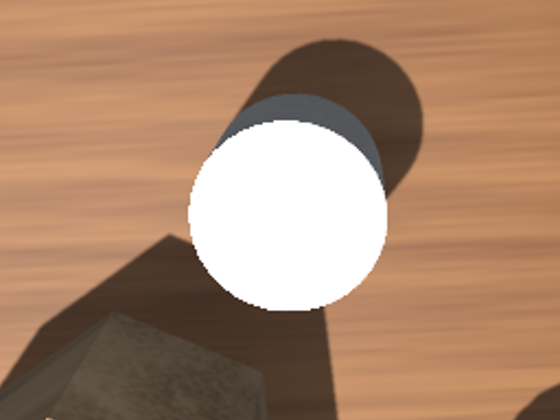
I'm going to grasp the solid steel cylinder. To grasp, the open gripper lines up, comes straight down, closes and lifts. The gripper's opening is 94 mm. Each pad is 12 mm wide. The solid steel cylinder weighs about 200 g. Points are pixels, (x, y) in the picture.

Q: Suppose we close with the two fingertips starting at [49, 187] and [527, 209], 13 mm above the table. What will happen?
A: It's held firmly, and lifts cleanly.
